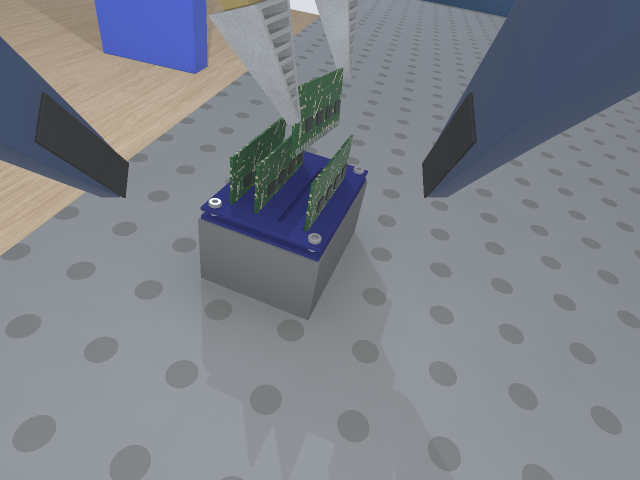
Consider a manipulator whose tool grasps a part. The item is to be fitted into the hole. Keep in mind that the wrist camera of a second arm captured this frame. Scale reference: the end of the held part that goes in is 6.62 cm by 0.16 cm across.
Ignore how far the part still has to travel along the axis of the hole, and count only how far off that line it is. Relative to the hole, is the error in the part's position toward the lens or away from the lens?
Away from the lens

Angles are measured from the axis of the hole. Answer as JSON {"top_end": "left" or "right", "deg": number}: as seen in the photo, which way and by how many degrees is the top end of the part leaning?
{"top_end": "left", "deg": 6}

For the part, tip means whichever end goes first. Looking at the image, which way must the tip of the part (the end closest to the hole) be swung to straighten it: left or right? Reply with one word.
left

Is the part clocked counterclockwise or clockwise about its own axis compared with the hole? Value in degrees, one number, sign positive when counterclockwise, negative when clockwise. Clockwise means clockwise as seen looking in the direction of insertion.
-3

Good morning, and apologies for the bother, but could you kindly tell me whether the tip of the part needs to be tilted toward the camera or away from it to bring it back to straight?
Away

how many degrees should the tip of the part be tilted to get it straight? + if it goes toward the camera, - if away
-7°
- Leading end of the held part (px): (317, 139)
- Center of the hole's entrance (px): (303, 192)
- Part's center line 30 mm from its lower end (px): (320, 85)
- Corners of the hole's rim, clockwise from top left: (320, 167), (324, 168), (281, 222), (276, 220)
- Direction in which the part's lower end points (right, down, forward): [-0.05, 0.85, 0.53]
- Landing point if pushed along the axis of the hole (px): (311, 181)
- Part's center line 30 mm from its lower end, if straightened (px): (326, 87)
